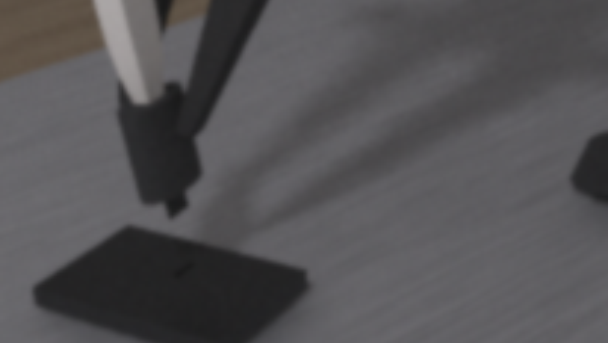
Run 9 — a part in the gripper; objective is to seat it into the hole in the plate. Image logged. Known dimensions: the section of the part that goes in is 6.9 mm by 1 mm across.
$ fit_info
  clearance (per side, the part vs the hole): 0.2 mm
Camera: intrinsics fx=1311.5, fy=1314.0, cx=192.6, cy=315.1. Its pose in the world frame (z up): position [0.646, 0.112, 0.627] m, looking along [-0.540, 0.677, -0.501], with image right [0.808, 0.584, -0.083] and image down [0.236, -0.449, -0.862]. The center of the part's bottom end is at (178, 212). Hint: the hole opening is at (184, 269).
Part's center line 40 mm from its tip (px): (132, 31)
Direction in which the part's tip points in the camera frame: [0.22, 0.86, 0.47]
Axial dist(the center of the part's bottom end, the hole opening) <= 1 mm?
No
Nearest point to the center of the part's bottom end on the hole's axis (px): (178, 213)
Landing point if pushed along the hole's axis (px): (184, 269)
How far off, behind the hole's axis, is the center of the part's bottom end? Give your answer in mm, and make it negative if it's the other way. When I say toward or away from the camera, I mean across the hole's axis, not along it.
+0.2
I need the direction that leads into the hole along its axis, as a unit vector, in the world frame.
[0.00, 0.00, -1.00]
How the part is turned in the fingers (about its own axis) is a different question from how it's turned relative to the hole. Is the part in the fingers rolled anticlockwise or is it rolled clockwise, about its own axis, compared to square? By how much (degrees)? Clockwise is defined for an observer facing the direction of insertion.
Unclear from this view: probably between 29° clockwise and 13° anticlockwise. A closer look or another angle would help.
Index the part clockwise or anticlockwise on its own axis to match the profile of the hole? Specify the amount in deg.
Can't tell exactly from this view: somewhere between 12° clockwise and 30° anticlockwise. I'd look again from closer, or from another side.
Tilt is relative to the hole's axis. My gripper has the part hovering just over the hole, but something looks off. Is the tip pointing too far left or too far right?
Too far right.
